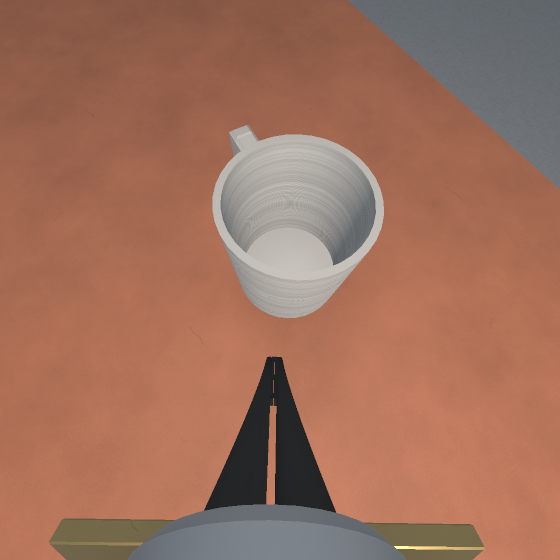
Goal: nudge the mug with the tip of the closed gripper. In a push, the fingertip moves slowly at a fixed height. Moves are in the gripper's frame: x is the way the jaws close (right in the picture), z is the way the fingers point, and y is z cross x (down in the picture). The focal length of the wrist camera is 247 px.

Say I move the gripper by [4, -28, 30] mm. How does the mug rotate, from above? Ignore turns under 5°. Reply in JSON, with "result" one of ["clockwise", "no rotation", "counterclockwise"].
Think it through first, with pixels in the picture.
The push goes from [274, 359] to [281, 296].
In the picture, it goes mostly up.
The center of mass is at [286, 240]. Projected to the push's height, it's at [284, 256].
The push's line passes through the center of mass.
Pushing up, through the center of mass, slides it with almost no turn.
Answer: {"result": "no rotation"}
